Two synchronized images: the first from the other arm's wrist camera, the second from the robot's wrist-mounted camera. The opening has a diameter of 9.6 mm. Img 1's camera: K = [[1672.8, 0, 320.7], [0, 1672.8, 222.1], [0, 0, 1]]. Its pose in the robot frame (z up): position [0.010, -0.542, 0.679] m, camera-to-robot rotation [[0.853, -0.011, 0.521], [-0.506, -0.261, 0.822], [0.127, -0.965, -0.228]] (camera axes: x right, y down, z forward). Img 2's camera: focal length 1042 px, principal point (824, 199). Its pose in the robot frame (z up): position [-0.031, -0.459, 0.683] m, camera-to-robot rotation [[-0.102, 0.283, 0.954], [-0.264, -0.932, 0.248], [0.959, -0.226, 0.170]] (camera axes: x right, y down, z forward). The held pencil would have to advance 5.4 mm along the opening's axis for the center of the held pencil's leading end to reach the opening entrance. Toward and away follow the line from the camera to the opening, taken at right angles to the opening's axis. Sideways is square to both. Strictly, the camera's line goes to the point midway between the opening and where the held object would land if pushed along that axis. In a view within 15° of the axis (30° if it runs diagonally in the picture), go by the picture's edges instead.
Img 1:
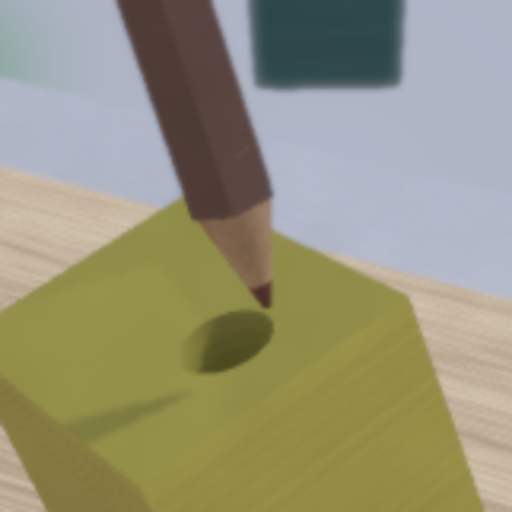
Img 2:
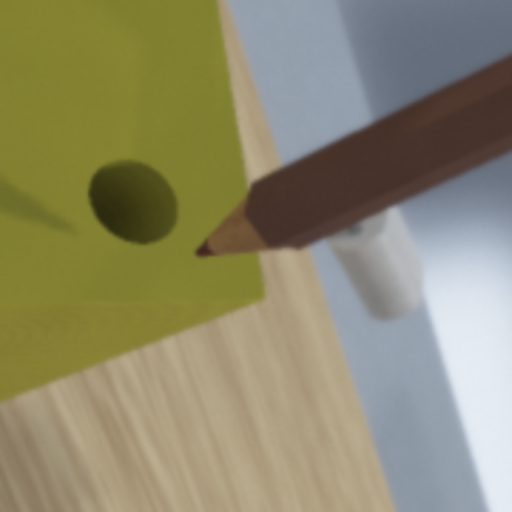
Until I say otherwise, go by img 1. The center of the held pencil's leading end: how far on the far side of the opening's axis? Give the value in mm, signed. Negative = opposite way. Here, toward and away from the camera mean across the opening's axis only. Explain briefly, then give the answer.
Img 1: leading end at (267, 306), opening at (225, 341)
Img 2: leading end at (198, 253), opening at (135, 201)
Let g be the gap along the axis, d the offset away from img 1's camera, and s the offset to the right in img 1
s ≈ 4.8 mm
In img 1 it looks 1.4 mm out along the axis: 0.85 g + 0.53 d - 0.01 s = 1.4
In img 2 it looks 7.6 mm across the axis (down is positive): -0.65 d + 0.76 s = 7.6
Solving: g = 5.5 mm, d = -6.1 mm
Answer: -6.1

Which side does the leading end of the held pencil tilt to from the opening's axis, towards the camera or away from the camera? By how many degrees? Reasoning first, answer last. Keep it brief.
Leading end at (267, 306)
20 mm back along its center line: (199, 103)
If it were straight, that would be at (190, 116)
The difference has a component of 10.5 px away from the camera
At about 4.89 px/mm, that's 10.5 / 4.89 = 2.1 mm
Its back end leans asin(2.1 / 20) = 6° that way, so its leading end points towards the camera
Answer: Towards, 6°

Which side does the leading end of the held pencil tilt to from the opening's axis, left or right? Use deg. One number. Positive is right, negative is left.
-3
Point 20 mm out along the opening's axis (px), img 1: (149, 163)
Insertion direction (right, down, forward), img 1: [0.31, 0.82, 0.49]
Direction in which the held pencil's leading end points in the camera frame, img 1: [0.28, 0.88, 0.39]
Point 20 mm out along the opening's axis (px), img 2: (265, 140)
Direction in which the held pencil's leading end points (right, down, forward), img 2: [-0.90, 0.37, 0.24]
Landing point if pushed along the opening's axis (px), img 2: (164, 268)
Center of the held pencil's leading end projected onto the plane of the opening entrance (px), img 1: (286, 354)
